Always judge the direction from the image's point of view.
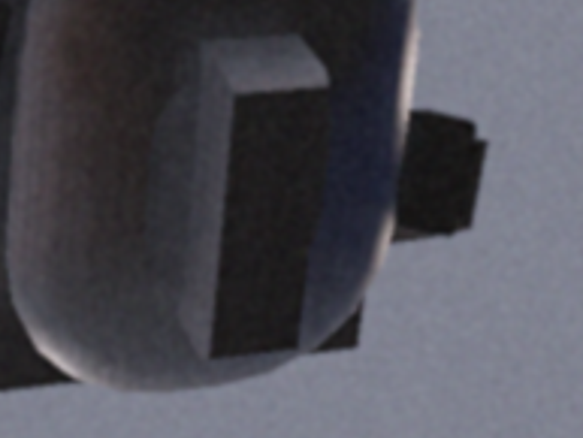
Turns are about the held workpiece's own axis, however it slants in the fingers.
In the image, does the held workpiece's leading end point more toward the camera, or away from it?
toward
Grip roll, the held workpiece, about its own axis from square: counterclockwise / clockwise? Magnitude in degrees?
17 deg counterclockwise
